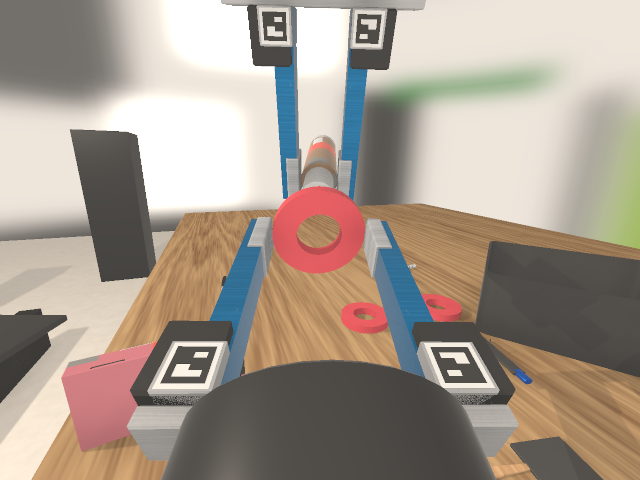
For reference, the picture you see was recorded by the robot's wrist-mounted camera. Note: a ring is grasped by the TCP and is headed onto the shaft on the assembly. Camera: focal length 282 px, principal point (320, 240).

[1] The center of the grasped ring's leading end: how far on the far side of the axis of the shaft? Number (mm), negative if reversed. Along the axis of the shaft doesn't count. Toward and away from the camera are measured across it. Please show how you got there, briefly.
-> Leading end at (318, 229), shaft at (317, 197)
Gap along the axis ≈ 13.7 mm
Pushed straight on, it lands at (318, 219)
Its miss has a component of 22.0 px further from the camera
Scale that way ≈ 1.33 px/mm
Offset = 22.0 / 1.33 = 16.5 mm
=> +16.5

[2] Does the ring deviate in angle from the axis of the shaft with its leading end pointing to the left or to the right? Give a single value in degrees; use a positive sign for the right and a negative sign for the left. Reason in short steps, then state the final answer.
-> Leading end at (318, 229)
10 mm back along its center line: (319, 236)
If it were straight, that would be at (317, 236)
The difference has a component of 2.0 px to the right
At about 1.59 px/mm, that's 2.0 / 1.59 = 1.3 mm
Its tail end leans asin(1.3 / 10) = 7° that way, so its leading end points to the left
=> -7
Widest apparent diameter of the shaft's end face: 33 px
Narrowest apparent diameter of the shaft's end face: 31 px
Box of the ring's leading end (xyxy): [273, 186, 361, 265]
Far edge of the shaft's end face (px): (315, 212)
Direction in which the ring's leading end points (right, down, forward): [-0.10, -0.48, 0.87]
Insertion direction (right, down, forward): [0.03, -0.51, 0.86]
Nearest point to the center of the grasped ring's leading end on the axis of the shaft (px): (316, 205)
